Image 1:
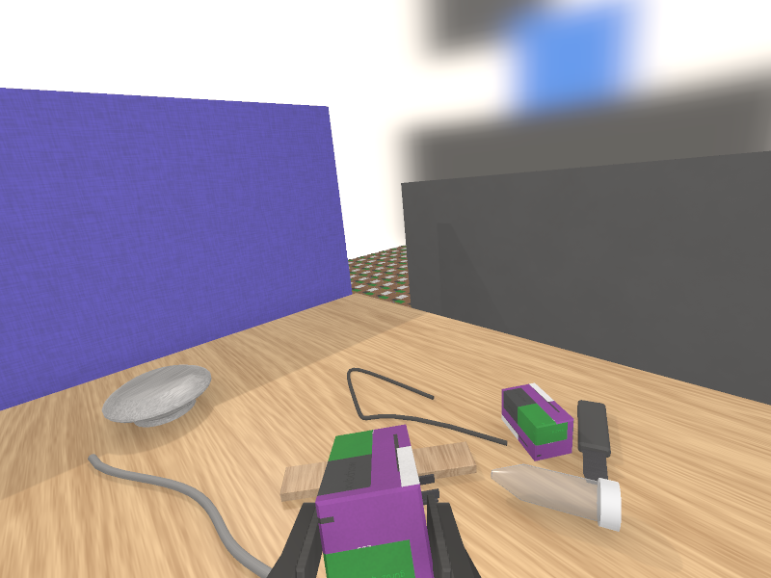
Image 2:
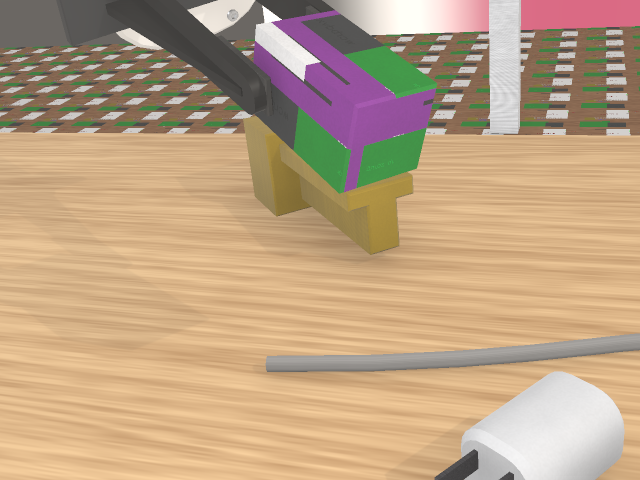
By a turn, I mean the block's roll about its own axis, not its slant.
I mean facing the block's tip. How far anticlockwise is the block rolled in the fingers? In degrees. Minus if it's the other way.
-9.1

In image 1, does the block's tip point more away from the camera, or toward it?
away

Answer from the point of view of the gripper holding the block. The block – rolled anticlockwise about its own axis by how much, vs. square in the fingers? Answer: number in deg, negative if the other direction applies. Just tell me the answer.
9.1
